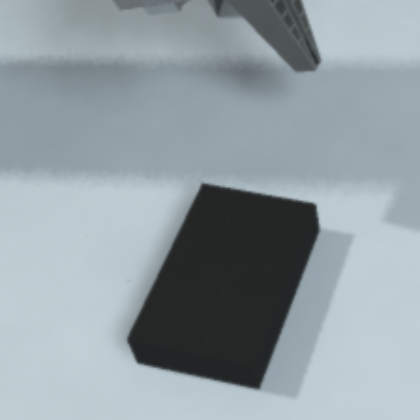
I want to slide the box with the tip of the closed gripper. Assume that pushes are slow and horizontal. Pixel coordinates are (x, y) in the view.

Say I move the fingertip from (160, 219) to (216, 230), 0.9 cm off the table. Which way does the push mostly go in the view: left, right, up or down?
right

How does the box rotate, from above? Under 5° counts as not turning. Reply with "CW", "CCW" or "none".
CW
